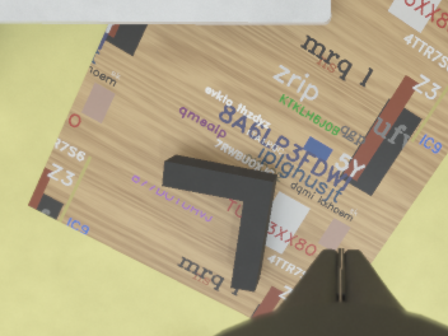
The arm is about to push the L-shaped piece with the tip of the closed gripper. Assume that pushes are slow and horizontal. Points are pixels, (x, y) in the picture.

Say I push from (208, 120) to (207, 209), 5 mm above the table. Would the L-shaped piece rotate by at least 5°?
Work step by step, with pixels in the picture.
In the picture, it goes mostly down.
The center of mass is at (236, 210).
The push's line passes left of the center of mass.
Pushing down, left of the center of mass, turns it counterclockwise.
Answer: Yes
